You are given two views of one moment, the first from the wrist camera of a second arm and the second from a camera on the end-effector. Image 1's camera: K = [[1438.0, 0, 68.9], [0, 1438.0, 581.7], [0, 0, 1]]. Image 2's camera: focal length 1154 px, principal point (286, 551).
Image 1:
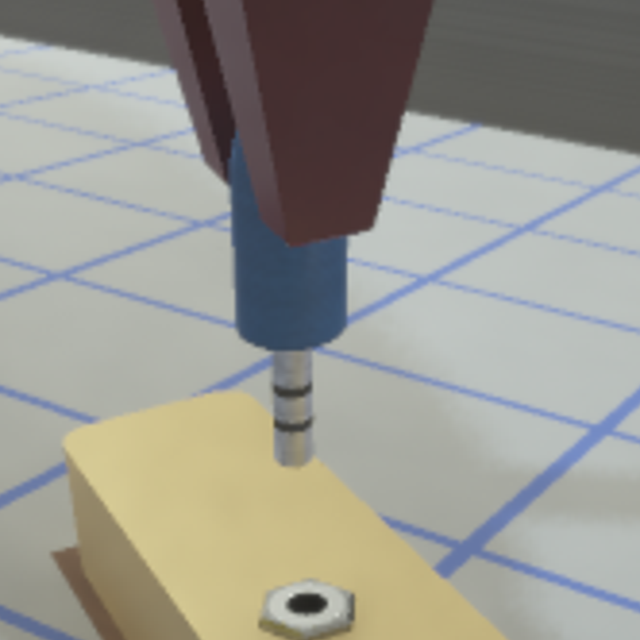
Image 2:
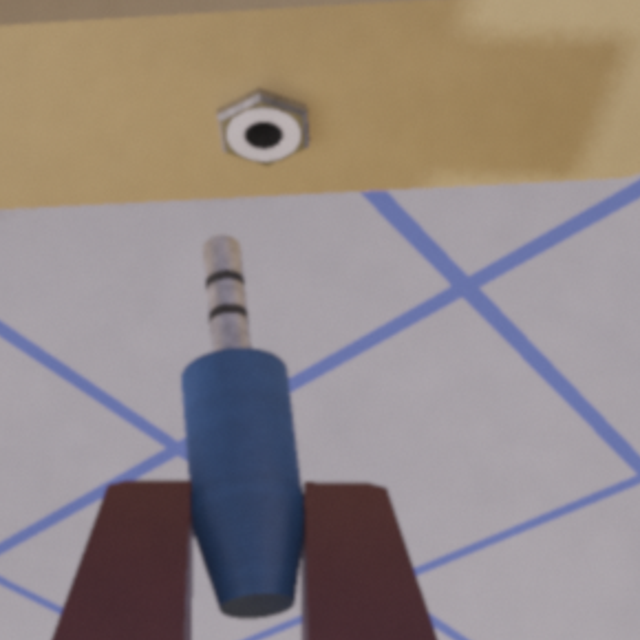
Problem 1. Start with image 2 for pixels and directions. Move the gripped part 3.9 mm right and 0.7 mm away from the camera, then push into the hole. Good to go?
Not yet. Tilt the gripped part's rear end 6 deg left, pivoting on its tip. Then make that move, and push it straight in.
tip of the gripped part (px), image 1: (293, 461)
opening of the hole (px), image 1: (306, 604)
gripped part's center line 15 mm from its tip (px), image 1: (291, 313)
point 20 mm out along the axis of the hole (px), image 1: (296, 412)
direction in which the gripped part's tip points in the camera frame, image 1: [0.11, 0.78, 0.62]
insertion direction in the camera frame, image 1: [0.13, 0.83, 0.54]
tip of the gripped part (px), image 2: (221, 242)
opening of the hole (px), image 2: (263, 135)
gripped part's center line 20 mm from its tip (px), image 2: (240, 437)
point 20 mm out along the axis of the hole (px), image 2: (262, 312)
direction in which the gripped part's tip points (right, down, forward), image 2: [-0.10, -0.92, 0.37]
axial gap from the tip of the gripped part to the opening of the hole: 13.1 mm
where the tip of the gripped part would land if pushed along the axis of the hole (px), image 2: (223, 129)
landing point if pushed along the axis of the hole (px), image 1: (300, 581)
